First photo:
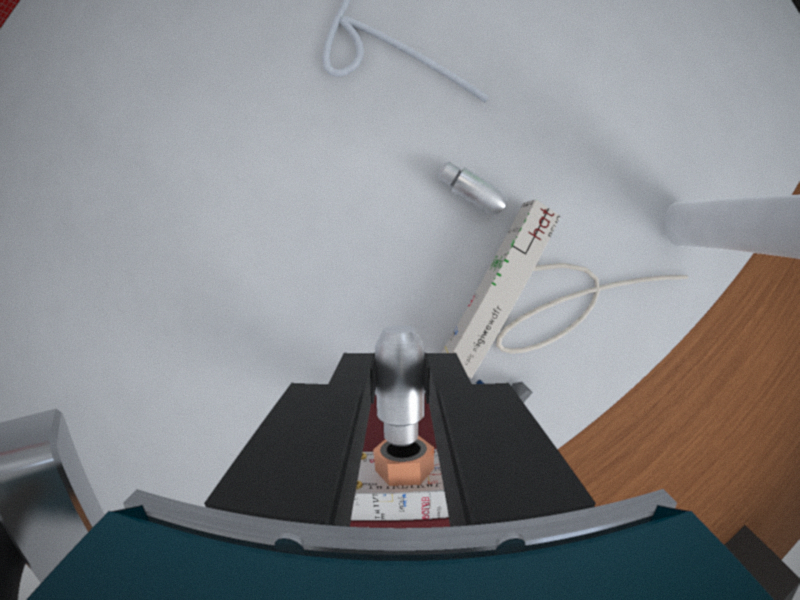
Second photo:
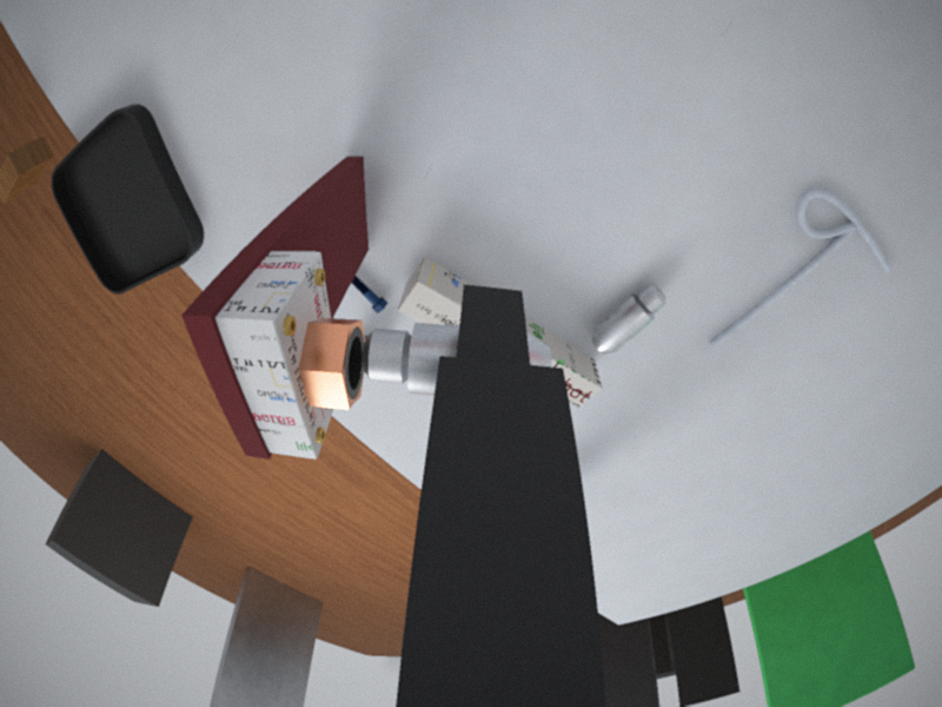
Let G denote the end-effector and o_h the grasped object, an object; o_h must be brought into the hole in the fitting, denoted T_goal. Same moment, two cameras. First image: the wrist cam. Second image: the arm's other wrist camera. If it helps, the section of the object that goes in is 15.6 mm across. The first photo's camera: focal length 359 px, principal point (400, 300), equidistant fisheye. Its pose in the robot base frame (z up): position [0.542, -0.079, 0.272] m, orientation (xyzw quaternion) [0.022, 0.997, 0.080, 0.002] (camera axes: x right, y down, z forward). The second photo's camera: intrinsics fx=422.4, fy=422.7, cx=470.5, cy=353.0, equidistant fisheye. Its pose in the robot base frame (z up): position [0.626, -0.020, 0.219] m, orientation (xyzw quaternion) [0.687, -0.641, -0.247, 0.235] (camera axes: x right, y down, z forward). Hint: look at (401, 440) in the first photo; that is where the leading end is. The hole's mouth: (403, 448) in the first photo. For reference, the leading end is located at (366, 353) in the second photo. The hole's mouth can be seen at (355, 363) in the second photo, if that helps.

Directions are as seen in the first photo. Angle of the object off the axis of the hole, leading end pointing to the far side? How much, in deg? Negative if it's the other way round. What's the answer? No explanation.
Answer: 0
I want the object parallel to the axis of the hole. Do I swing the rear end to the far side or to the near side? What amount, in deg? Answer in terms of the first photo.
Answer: 0°
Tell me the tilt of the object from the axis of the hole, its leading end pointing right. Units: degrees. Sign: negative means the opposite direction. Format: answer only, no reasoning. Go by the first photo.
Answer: -1
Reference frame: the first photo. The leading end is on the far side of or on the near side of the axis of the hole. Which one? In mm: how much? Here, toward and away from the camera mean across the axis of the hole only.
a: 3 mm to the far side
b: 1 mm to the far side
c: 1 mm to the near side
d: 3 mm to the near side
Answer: a
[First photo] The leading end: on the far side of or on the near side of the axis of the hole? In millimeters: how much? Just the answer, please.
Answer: Far side, 3 mm
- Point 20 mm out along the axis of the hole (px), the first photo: (401, 410)
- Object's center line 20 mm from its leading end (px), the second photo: (433, 359)
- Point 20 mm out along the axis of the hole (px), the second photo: (422, 368)
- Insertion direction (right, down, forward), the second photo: [-1.00, -0.07, -0.01]
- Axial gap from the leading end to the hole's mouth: 3 mm
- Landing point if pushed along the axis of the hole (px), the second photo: (357, 353)
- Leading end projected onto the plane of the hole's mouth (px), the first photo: (401, 444)
